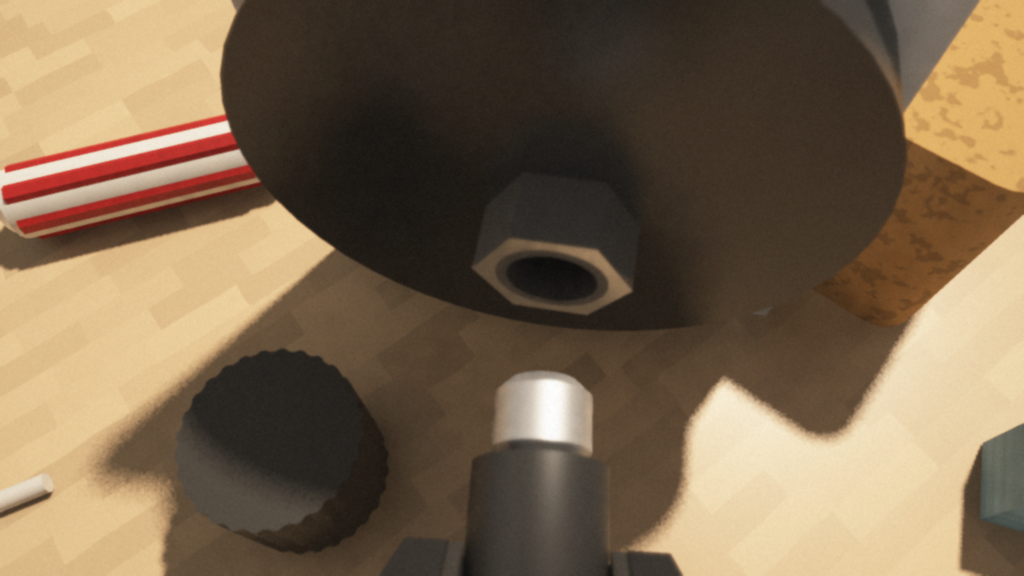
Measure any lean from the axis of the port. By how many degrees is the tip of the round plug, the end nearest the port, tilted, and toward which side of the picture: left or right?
6° to the left
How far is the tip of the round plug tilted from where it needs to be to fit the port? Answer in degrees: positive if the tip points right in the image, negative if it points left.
-6°
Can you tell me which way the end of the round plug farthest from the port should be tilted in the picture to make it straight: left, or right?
Left
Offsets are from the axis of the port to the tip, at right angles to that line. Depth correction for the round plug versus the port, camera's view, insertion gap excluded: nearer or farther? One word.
farther
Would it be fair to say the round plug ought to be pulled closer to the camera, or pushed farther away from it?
pushed
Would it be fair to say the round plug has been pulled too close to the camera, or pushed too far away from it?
pulled
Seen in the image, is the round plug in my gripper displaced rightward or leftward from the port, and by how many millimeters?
Rightward, 1.7 mm
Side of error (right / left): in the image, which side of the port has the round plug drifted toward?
Right
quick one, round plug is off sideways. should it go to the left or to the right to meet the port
to the left
